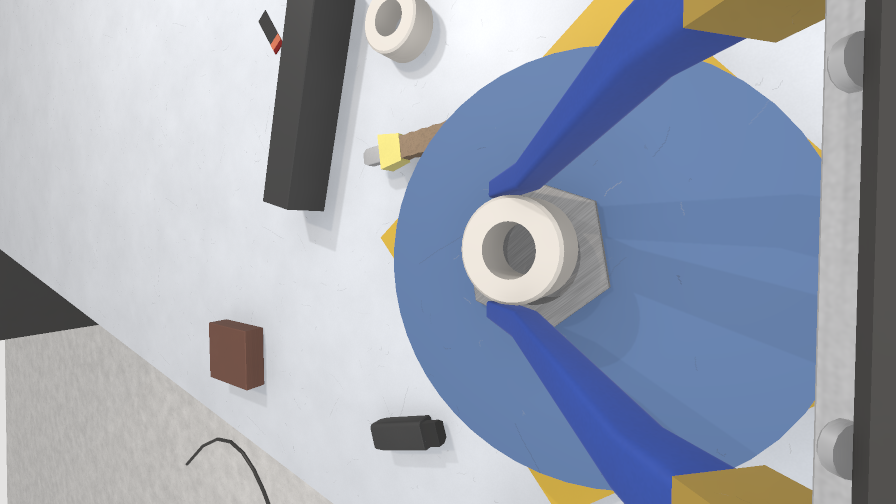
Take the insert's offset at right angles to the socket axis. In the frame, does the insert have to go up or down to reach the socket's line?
It has to go down in the frame.

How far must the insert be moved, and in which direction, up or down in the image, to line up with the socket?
2.6 mm down
